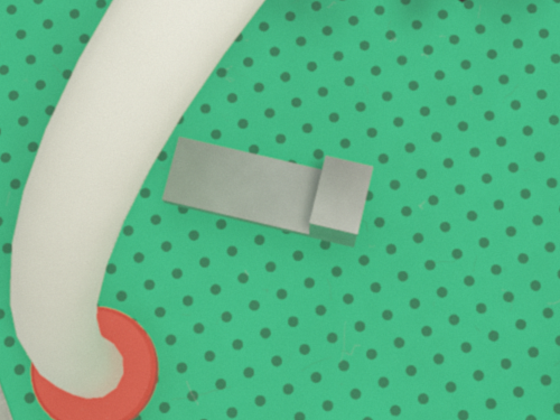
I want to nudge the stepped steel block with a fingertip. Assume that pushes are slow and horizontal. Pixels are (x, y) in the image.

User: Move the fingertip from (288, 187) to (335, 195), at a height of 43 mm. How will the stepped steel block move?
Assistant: It slides along with almost no turn.
